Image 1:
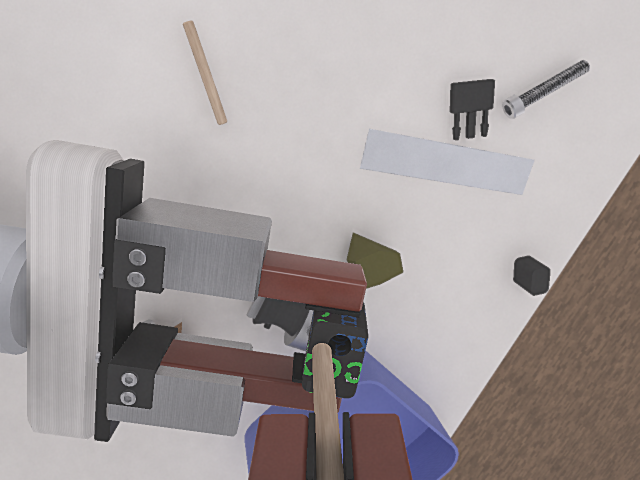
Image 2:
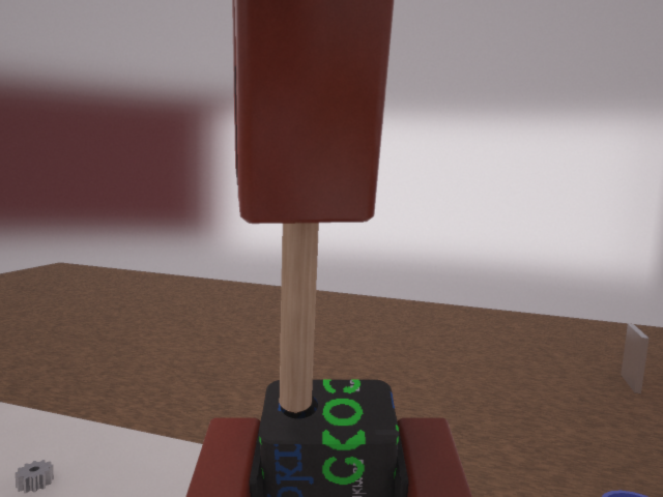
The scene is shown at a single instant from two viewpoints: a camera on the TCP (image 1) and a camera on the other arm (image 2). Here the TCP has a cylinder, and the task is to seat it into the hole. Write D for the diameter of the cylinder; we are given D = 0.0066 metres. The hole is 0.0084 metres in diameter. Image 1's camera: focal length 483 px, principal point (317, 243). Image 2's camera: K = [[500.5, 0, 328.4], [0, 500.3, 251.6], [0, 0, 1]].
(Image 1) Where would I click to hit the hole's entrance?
(339, 345)
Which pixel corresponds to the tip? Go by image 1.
(321, 350)
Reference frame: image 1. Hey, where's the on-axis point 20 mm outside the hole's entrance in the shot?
(339, 376)
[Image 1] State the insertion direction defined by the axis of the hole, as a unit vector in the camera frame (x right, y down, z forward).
[0.04, -0.29, 0.96]
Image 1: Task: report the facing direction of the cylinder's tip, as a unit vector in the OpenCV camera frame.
[-0.03, -0.35, 0.94]
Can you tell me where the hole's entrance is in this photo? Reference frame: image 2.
(299, 405)
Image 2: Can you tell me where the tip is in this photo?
(295, 404)
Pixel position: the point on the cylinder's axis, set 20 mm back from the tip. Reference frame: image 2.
(297, 318)
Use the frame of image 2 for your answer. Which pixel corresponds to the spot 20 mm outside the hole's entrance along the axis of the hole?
(296, 329)
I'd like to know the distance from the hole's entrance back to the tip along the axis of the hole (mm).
5.8
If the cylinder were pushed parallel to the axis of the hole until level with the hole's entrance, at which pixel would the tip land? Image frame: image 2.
(296, 426)
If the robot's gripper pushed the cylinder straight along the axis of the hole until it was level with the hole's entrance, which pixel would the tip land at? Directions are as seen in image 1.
(322, 341)
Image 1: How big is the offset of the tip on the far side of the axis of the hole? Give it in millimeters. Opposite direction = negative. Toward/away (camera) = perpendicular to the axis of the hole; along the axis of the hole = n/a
-1.3
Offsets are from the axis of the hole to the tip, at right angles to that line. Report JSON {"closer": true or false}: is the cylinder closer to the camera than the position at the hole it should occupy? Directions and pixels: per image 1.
{"closer": true}
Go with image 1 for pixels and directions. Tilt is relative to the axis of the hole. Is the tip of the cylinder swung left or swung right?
It's swung left.
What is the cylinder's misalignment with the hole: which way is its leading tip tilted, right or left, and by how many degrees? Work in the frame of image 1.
Left, 4 degrees
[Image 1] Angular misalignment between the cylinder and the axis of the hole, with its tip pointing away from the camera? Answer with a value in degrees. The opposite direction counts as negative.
-3
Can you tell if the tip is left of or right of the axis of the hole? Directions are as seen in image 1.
Left
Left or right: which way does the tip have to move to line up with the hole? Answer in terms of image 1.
Right
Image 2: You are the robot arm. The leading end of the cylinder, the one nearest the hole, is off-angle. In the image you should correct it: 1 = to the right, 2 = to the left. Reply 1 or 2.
1
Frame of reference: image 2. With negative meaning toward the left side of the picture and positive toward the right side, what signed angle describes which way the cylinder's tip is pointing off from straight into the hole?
-3°
